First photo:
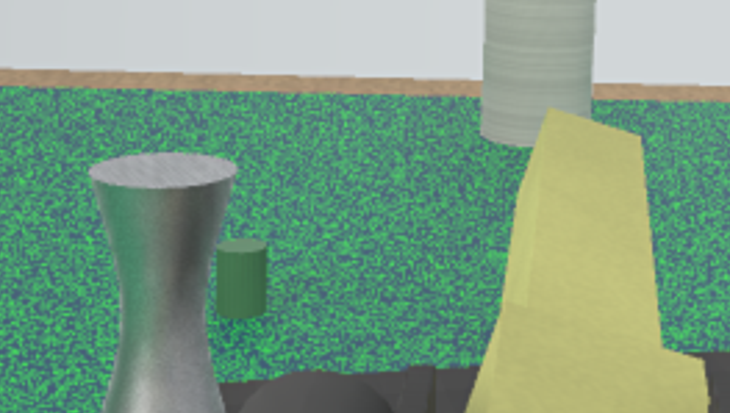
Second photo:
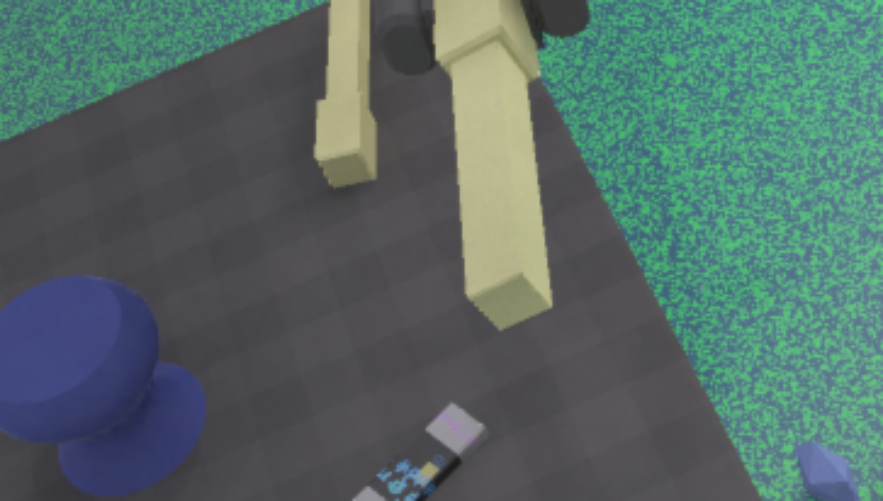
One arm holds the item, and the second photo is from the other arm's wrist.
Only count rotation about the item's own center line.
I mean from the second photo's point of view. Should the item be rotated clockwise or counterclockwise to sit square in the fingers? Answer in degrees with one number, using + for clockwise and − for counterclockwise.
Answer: 16
